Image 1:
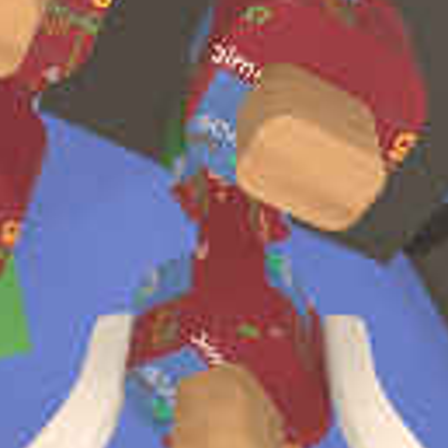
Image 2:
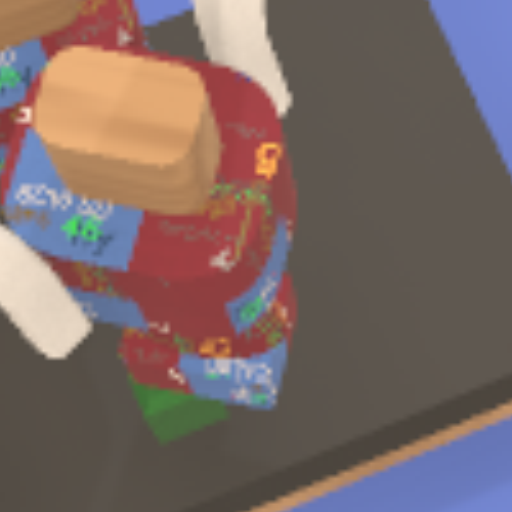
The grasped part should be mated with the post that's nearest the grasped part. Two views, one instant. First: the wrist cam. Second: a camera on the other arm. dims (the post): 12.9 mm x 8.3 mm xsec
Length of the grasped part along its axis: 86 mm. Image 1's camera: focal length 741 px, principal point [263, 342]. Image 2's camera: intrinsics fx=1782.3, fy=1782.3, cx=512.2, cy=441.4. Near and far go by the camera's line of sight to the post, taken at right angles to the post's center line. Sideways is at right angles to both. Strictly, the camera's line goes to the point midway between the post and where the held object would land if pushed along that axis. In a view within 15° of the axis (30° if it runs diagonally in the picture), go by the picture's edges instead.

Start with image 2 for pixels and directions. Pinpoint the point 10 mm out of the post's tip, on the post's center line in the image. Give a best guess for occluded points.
[161, 359]
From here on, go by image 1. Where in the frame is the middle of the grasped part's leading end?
[232, 181]
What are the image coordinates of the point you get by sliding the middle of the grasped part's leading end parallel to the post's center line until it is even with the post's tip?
[232, 179]
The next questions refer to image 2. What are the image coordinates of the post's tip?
[170, 376]
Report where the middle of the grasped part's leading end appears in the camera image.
[216, 343]
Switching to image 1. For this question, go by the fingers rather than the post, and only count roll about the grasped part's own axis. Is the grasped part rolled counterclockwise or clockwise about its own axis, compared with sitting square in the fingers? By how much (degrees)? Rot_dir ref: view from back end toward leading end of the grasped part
27° counterclockwise
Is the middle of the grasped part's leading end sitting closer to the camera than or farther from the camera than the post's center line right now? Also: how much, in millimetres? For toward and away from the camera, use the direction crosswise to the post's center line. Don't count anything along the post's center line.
1.6 mm farther
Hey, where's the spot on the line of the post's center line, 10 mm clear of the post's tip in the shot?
[191, 195]
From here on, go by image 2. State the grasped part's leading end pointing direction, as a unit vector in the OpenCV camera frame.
[-0.02, 0.28, 0.96]
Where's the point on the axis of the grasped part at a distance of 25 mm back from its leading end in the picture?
[194, 288]
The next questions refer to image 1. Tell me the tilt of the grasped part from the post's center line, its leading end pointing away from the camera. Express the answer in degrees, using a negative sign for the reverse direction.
2
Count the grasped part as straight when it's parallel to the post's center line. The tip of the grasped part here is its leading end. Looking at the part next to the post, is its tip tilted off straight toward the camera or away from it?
Its tip is tilted off away from the camera.
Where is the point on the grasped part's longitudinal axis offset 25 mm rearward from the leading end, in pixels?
[231, 244]
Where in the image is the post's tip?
[193, 170]
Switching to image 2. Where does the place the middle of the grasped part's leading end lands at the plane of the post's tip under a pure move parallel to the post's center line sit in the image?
[217, 344]
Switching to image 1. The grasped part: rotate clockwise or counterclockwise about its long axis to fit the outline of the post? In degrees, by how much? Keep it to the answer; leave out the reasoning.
35° counterclockwise
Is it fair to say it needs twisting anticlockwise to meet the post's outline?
Yes
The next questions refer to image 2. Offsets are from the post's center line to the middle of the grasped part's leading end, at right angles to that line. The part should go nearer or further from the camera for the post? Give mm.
Nearer, 2.1 mm.
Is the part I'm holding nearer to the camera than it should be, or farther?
It's farther than it should be.
